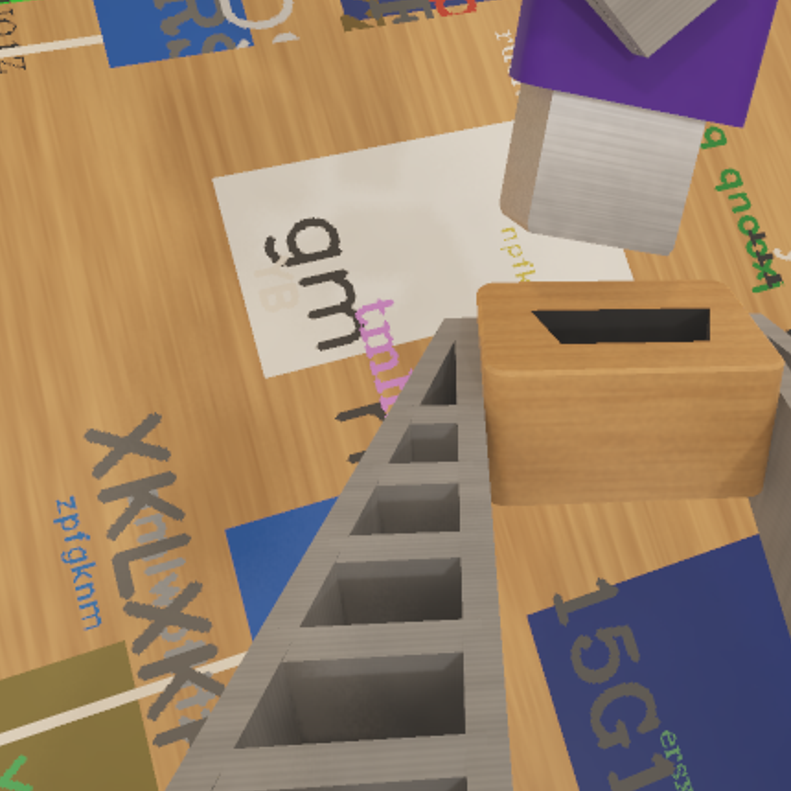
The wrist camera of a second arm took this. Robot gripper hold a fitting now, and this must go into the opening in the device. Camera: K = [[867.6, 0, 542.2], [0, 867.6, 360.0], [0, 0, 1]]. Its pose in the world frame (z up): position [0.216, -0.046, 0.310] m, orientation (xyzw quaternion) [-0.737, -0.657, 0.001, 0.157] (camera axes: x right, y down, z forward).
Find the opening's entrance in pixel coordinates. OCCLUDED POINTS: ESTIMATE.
[628, 325]
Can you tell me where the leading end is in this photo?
[592, 236]
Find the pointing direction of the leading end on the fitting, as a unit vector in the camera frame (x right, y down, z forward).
[-0.20, 0.92, 0.33]
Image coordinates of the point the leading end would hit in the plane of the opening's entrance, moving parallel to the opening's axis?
[587, 324]
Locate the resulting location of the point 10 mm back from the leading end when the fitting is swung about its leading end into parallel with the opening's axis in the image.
[598, 140]
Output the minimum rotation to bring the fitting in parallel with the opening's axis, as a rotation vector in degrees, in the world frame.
[7, 4, 9]
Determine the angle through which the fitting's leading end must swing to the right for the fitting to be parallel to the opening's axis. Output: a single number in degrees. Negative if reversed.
9
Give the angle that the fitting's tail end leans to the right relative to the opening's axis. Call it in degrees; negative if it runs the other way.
9
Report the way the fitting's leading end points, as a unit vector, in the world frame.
[0.80, -0.19, -0.57]
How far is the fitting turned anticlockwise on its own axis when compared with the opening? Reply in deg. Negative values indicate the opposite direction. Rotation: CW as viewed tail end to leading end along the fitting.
1
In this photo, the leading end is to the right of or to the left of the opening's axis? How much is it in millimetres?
left, 4.4 mm
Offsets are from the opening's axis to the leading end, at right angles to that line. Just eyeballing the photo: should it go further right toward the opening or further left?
It should go further right.
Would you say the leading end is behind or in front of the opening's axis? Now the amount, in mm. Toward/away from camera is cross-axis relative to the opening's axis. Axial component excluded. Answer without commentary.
in front, 0.5 mm
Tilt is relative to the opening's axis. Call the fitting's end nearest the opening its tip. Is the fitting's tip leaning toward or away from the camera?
It's leaning toward the camera.
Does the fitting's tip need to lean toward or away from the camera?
It needs to lean away from the camera.
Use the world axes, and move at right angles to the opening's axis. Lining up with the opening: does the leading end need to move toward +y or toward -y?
+y
